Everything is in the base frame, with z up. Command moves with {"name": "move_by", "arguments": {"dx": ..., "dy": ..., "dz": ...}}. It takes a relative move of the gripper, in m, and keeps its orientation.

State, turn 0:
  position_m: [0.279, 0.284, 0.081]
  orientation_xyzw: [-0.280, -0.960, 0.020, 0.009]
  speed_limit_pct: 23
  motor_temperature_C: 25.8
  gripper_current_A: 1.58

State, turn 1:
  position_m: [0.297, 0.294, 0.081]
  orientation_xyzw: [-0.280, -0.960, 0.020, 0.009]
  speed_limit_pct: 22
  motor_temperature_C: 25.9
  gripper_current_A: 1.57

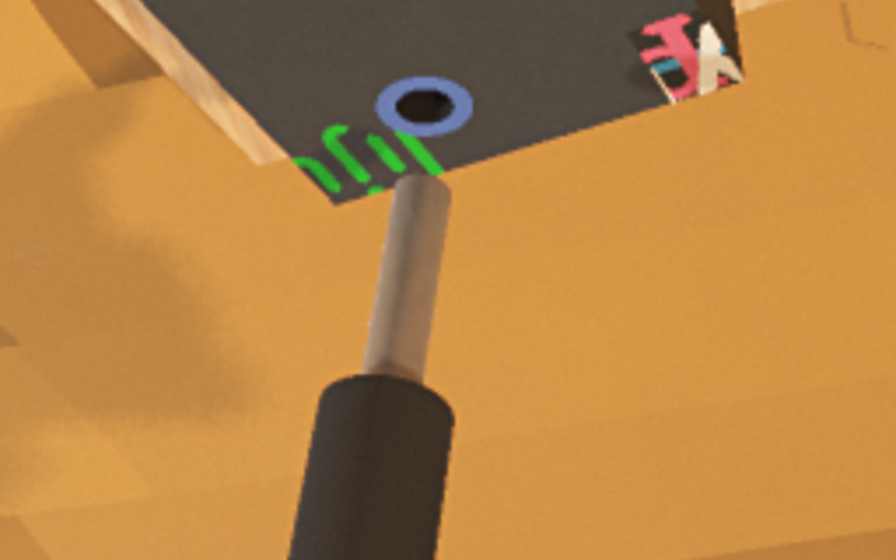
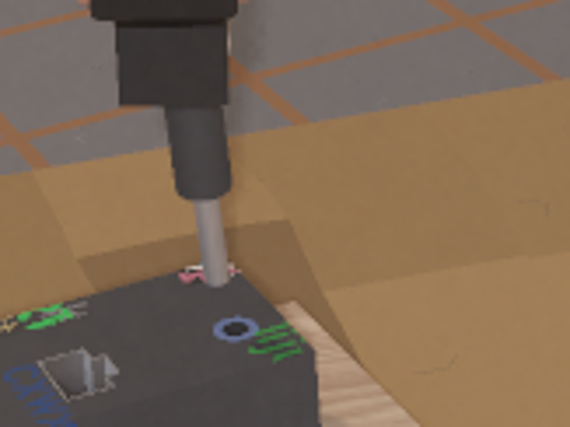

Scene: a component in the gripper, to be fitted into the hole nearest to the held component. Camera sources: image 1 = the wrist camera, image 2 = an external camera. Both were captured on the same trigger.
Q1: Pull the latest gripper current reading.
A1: 1.57 A

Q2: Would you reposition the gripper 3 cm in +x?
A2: {"name": "move_by", "arguments": {"dx": 0.030, "dy": 0.000, "dz": 0.000}}

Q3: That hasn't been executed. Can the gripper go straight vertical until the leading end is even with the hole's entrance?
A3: {"name": "move_by", "arguments": {"dx": 0.000, "dy": 0.000, "dz": -0.009}}
